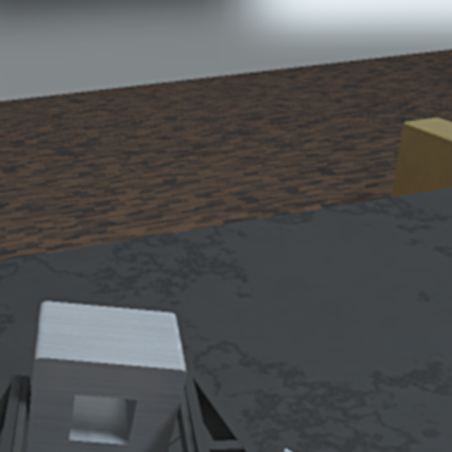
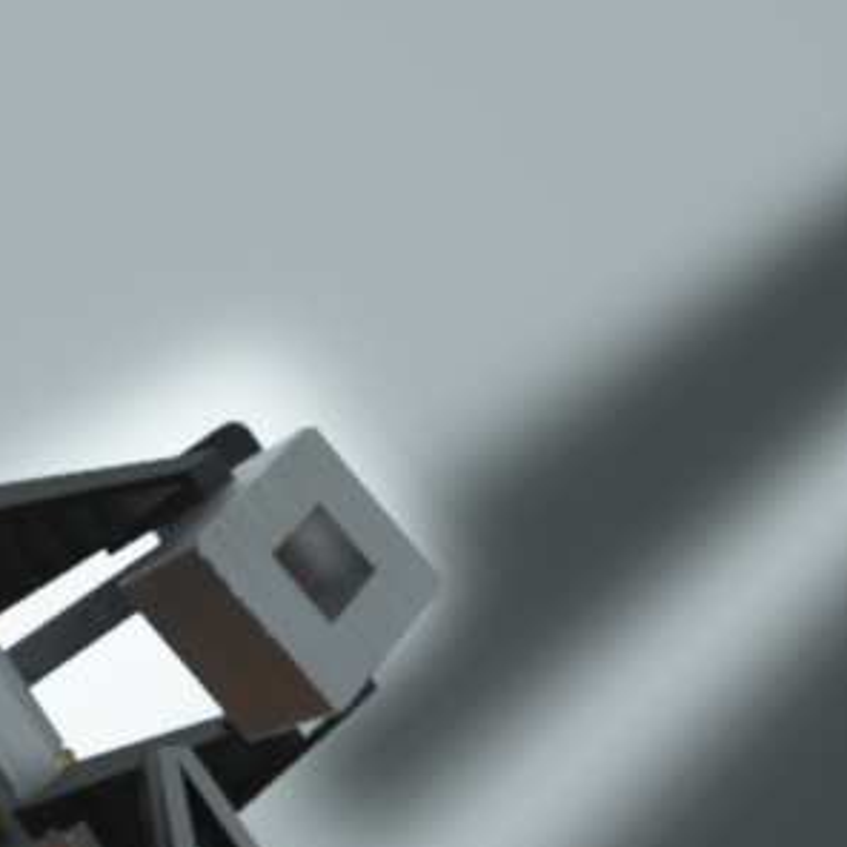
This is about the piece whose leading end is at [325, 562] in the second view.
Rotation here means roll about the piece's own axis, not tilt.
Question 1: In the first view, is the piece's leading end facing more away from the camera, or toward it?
away
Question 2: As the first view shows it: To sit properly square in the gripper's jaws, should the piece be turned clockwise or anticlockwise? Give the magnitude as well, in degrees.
anticlockwise, 8°
